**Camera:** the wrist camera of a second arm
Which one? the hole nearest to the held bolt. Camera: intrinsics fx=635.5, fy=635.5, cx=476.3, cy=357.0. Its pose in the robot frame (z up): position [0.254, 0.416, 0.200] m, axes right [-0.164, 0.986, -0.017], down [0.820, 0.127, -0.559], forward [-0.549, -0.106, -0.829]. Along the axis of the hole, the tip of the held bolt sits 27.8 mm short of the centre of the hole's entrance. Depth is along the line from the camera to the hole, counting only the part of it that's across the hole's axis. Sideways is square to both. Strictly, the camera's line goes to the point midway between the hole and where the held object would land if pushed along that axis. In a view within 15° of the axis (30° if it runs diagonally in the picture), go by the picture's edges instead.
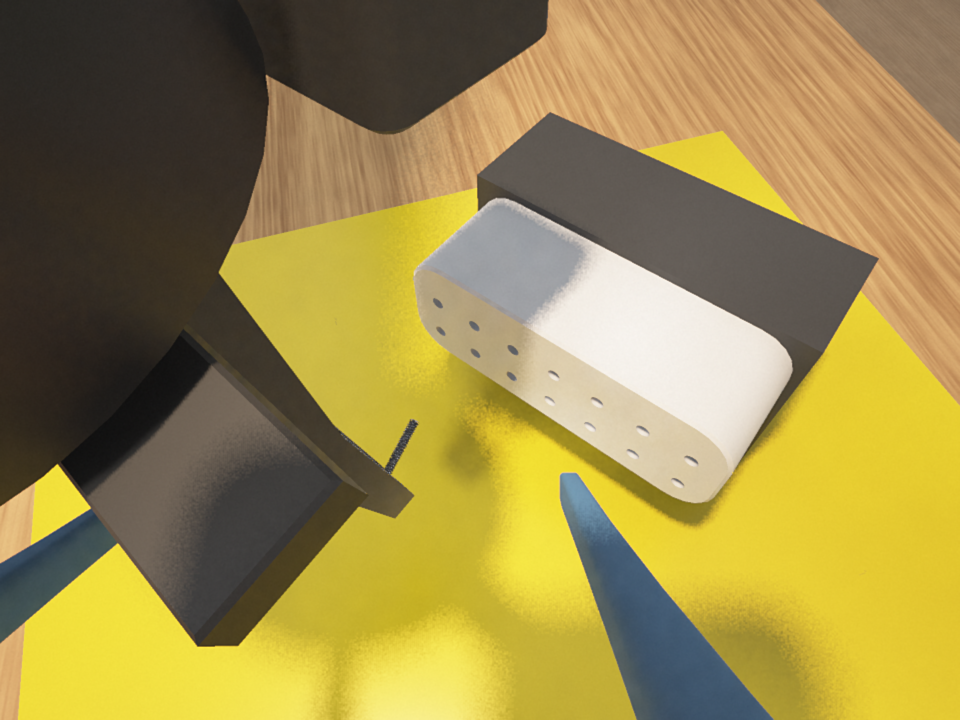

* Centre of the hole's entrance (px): [475, 353]
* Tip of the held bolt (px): [414, 420]
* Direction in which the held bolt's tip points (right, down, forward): [0.44, -0.84, 0.31]
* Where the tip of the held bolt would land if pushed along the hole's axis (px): [477, 354]
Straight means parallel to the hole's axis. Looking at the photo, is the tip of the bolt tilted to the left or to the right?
To the left.
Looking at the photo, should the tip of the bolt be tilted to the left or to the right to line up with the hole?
To the right.
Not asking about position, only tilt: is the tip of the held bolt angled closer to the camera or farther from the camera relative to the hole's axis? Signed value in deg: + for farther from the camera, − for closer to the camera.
-6.7
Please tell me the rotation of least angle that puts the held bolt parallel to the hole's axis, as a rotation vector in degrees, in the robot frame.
[-6, -11, -11]
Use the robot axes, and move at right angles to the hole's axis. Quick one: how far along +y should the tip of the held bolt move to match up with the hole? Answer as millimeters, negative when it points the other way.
-1
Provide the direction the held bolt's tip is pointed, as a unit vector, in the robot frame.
[-0.93, 0.29, 0.21]
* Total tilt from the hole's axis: 16.4 deg
